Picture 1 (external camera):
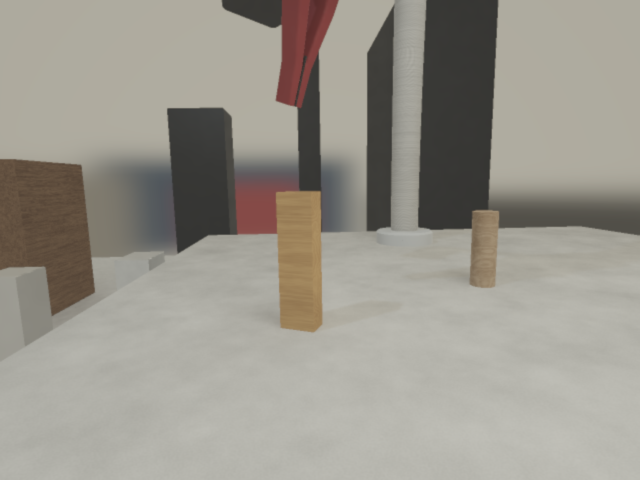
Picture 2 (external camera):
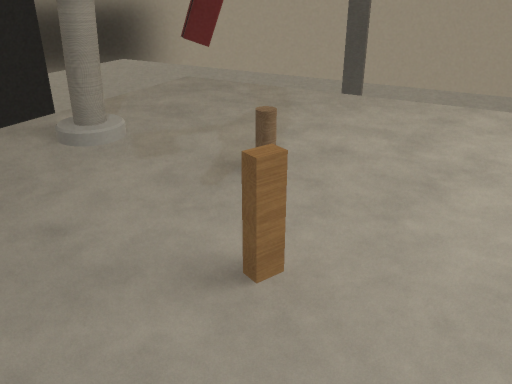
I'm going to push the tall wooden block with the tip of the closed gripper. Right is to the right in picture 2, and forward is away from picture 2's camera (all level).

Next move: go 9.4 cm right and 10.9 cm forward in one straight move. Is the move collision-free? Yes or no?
Yes
